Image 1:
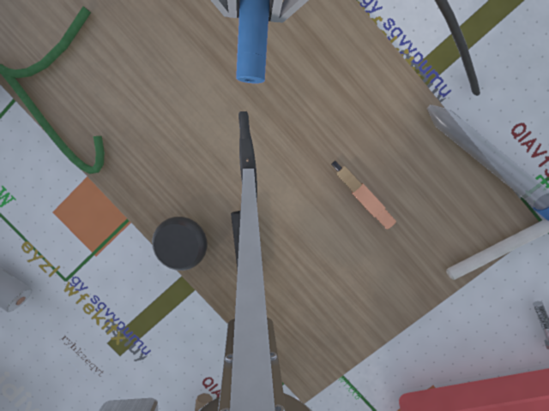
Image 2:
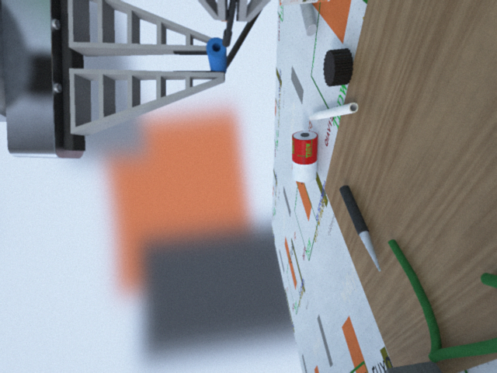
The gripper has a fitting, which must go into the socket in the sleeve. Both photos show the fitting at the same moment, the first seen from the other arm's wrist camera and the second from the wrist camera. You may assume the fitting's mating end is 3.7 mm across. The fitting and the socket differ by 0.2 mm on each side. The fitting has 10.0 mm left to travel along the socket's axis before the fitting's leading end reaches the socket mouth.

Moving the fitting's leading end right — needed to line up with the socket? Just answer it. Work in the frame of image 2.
No
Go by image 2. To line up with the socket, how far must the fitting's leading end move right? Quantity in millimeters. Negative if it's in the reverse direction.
-4.6
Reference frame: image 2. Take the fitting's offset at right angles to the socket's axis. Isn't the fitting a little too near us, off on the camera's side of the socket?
Yes
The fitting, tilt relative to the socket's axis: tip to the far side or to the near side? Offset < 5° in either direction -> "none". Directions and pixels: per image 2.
Near side
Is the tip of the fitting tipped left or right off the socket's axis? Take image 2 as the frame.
Left
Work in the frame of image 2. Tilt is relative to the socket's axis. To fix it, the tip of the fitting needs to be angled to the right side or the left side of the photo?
It needs to be angled to the right side.
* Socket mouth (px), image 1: x=250, y=80
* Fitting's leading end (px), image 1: x=243, y=111
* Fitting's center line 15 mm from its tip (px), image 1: x=246, y=152
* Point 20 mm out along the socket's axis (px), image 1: x=247, y=139
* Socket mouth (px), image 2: x=216, y=47
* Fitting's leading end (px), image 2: x=226, y=44
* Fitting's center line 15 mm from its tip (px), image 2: x=229, y=25
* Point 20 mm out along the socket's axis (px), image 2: x=214, y=29
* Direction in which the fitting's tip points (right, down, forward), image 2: [-0.16, 0.05, 0.99]
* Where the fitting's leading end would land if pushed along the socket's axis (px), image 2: x=226, y=52
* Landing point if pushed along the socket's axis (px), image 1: x=244, y=82
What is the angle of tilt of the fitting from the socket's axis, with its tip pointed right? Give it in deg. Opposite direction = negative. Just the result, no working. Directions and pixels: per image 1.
-8
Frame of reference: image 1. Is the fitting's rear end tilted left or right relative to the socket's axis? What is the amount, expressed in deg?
8° right
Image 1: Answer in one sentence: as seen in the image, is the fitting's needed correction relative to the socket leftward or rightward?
Its needed correction is rightward.
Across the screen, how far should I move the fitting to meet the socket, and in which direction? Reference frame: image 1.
2.0 mm to the right
